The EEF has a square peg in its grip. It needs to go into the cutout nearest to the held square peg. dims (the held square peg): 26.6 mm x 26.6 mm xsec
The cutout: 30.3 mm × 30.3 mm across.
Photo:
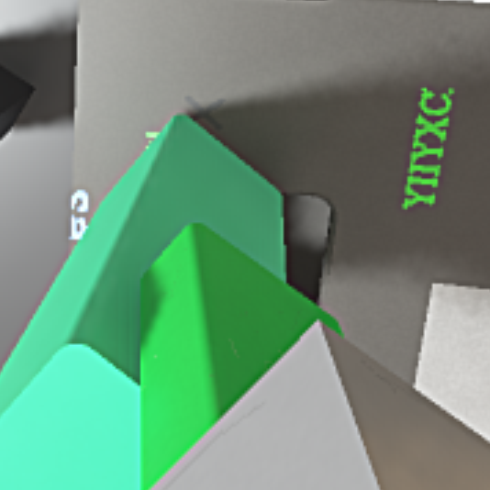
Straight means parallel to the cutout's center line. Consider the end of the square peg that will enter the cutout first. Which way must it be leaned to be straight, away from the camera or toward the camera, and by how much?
Toward the camera, 2°
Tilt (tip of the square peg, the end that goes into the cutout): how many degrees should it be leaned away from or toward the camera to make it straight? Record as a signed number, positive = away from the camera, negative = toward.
-2°
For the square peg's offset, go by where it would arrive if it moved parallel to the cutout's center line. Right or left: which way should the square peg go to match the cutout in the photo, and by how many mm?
Right, 13.9 mm
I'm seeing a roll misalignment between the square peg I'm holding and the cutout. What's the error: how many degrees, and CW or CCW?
35° CW
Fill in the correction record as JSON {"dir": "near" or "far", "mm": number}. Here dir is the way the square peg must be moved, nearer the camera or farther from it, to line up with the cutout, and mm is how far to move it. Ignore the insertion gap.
{"dir": "far", "mm": 10.9}
